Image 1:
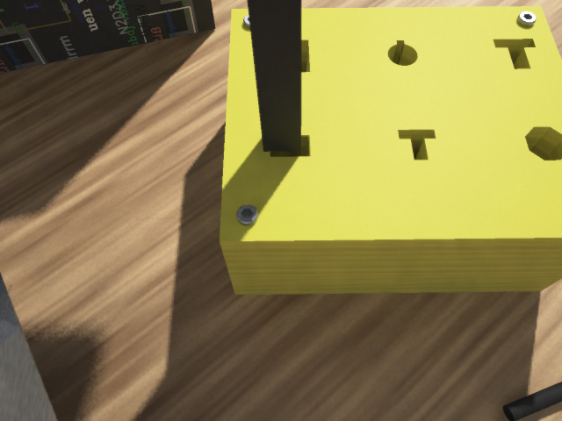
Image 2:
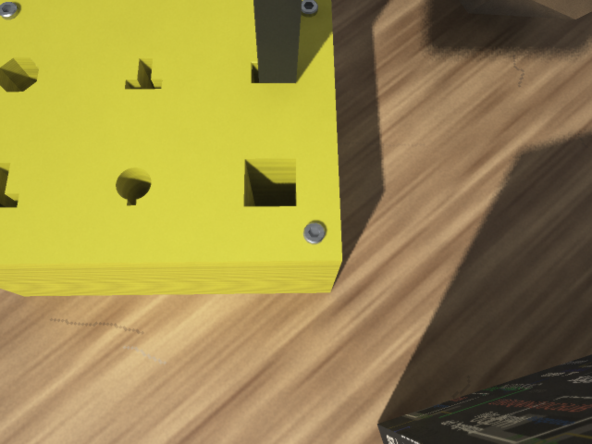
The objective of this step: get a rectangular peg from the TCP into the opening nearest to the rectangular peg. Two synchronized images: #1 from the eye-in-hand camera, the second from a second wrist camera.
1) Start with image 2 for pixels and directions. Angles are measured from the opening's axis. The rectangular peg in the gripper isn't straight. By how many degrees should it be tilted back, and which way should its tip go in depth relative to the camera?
5°, tip toward the camera

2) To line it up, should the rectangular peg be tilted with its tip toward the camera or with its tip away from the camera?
Tilt it 5° with its tip toward the camera.

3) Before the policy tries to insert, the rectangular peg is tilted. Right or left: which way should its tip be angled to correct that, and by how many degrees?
Right, 2 degrees

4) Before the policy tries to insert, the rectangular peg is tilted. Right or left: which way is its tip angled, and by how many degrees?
Left, 2 degrees

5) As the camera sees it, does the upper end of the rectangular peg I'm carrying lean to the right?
Yes

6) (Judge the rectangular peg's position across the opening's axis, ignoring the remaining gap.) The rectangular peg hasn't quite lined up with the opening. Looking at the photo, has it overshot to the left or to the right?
It has overshot to the right.

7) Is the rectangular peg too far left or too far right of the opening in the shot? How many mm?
Right, 2 mm

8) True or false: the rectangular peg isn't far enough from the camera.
True

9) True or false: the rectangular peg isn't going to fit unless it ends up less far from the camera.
False
